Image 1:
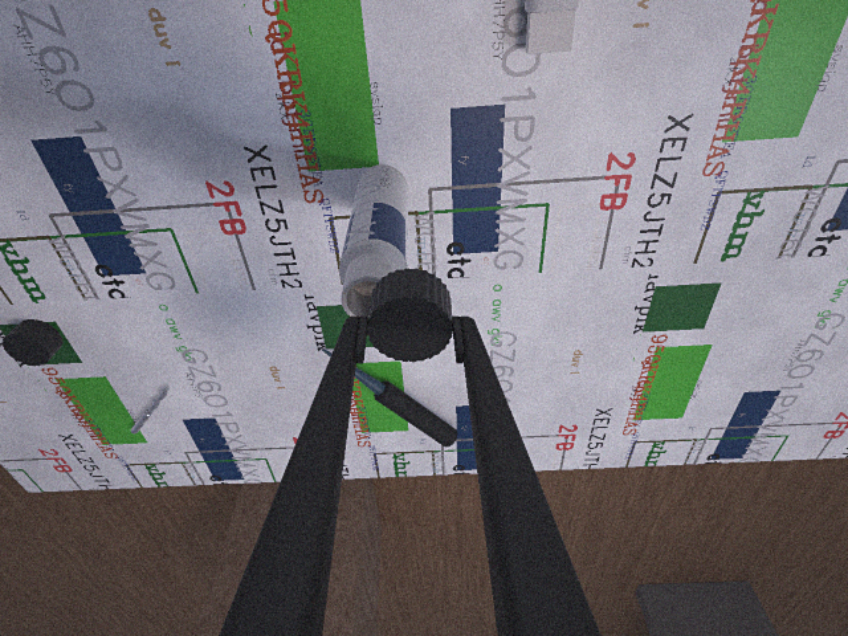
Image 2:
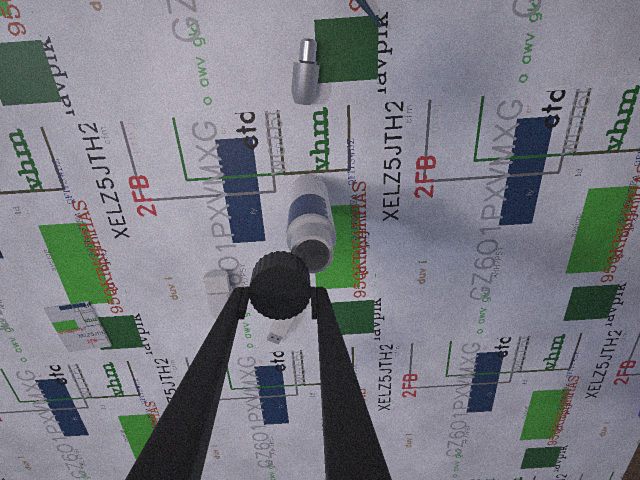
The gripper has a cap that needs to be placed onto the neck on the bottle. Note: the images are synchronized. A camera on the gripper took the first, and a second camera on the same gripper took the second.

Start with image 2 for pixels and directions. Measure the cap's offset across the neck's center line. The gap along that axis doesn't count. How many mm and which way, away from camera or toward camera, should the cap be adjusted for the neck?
7.2 mm toward the camera.
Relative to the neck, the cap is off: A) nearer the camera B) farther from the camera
B
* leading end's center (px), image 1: [410, 301]
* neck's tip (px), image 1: [369, 301]
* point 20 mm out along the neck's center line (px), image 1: [365, 335]
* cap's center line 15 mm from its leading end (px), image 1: [409, 329]
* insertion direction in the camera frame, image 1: [0.00, -0.61, 0.79]
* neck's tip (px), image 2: [312, 255]
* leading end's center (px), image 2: [281, 276]
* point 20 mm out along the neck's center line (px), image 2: [313, 275]
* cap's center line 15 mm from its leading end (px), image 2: [279, 293]
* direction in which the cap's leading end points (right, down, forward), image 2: [-0.04, -0.39, 0.92]
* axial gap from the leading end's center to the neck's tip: 9.7 mm
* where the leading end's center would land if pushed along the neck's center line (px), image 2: [282, 267]
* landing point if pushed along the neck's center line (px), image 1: [410, 286]
